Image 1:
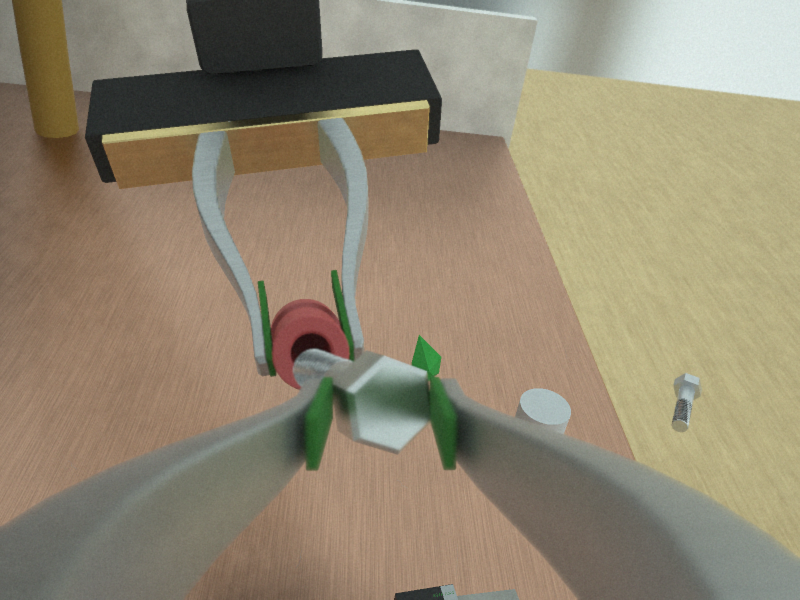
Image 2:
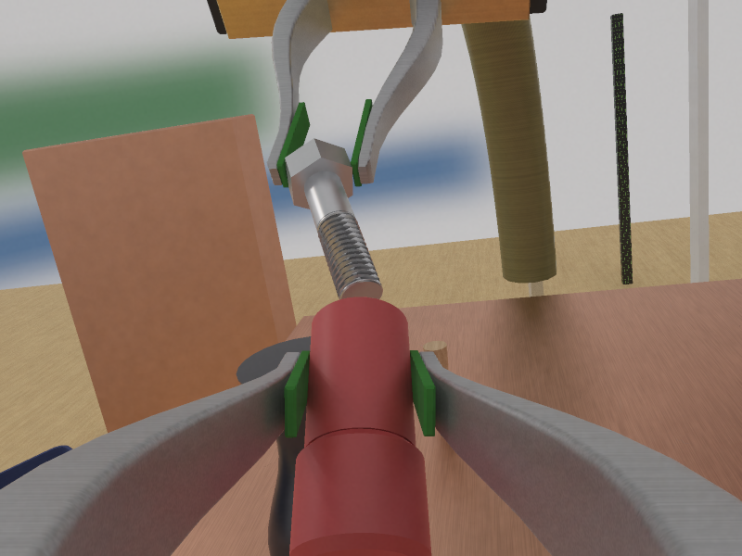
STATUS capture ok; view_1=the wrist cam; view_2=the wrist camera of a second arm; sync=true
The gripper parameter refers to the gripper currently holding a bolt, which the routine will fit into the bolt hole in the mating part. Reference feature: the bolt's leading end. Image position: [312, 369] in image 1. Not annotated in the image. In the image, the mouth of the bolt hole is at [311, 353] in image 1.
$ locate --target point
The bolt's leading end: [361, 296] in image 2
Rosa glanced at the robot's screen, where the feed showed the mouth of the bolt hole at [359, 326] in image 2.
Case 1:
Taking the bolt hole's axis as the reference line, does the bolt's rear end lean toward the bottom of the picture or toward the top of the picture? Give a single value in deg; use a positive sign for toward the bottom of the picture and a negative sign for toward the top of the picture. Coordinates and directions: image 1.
-1
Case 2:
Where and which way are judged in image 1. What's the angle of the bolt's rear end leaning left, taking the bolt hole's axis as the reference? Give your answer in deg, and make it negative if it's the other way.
-15
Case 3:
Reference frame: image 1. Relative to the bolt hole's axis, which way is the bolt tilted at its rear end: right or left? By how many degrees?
15° right
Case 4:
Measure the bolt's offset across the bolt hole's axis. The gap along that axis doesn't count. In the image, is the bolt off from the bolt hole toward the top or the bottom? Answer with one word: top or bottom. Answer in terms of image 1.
bottom
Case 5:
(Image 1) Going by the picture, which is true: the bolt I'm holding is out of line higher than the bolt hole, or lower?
lower
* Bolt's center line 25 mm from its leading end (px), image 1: [341, 382]
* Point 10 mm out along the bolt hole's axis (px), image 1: [312, 358]
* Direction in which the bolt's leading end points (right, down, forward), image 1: [-0.42, -0.05, 0.91]
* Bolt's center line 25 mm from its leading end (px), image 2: [338, 231]
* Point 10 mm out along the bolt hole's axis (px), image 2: [359, 294]
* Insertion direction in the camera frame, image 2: [0.01, 0.75, -0.66]
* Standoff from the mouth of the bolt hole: 11.7 mm
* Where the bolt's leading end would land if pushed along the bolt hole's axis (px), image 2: [362, 333]
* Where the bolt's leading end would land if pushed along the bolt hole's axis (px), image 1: [310, 362]
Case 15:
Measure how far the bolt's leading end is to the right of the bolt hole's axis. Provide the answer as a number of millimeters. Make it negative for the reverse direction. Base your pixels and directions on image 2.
0.5
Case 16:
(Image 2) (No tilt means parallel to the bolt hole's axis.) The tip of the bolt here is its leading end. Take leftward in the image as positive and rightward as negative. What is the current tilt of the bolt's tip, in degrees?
-15°
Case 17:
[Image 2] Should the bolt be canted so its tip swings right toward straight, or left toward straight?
Left
